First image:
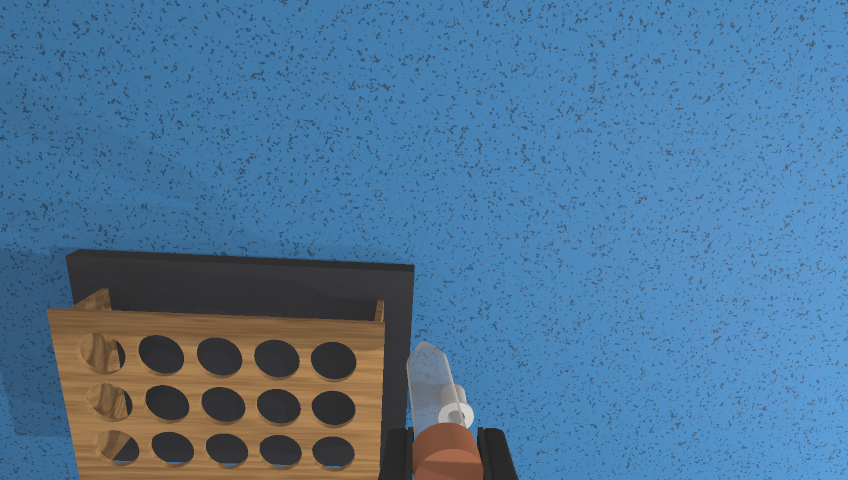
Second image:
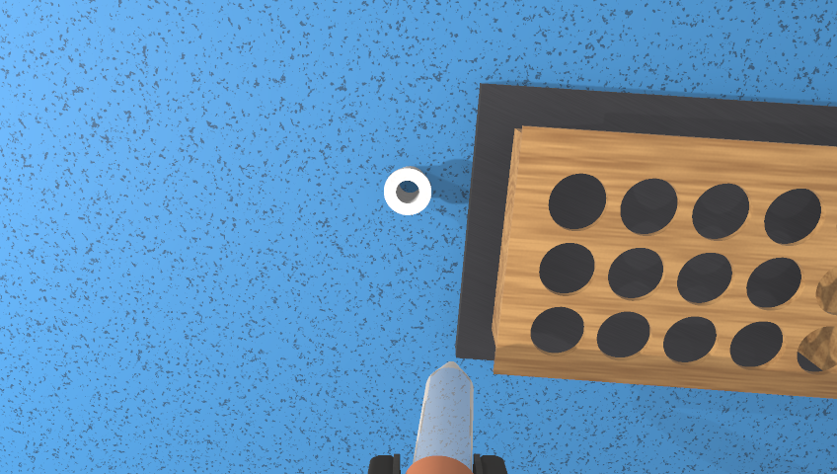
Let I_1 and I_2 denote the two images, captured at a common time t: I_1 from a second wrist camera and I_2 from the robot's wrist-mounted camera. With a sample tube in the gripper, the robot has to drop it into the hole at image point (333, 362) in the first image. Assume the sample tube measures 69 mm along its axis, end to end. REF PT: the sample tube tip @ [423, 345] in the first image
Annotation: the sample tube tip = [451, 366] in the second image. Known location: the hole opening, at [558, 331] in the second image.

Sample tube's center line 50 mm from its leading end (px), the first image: [439, 429]
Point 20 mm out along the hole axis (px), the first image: [324, 391]
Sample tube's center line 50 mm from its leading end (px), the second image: [442, 463]
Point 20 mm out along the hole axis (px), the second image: [571, 360]
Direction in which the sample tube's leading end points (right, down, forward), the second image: [0.11, -0.29, 0.95]
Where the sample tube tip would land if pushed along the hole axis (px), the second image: [451, 357]
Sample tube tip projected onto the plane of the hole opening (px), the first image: [423, 337]
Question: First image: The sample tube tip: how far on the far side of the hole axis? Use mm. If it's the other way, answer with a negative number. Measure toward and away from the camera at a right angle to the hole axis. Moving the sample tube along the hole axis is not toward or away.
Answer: -16.6
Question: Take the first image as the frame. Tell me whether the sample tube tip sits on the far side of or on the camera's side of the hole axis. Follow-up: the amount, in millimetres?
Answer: Camera's side, 16.6 mm
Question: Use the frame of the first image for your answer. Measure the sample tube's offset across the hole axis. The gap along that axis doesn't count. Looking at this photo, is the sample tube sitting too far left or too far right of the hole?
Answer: It's sitting too far right.
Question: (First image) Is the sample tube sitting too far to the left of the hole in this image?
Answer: No
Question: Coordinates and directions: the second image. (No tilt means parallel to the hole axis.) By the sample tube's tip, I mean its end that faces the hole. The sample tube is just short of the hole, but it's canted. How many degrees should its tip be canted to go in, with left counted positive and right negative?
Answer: +4.3°
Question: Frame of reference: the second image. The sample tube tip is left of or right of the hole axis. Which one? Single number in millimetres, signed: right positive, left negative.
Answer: -40.0
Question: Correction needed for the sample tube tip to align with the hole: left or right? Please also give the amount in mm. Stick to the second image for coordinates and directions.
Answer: Right, 40.0 mm
